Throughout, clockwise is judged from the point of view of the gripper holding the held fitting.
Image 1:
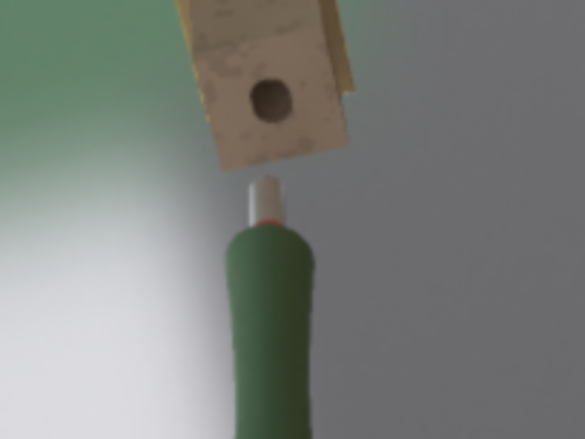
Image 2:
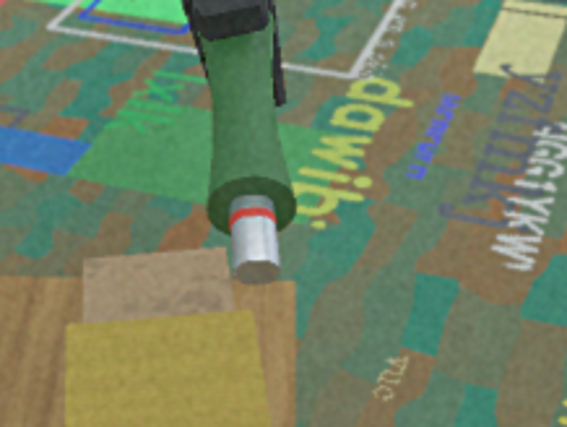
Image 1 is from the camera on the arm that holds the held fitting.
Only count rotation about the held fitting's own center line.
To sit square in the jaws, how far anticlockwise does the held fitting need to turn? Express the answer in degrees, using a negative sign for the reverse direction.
-8
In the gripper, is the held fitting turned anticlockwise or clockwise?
anticlockwise
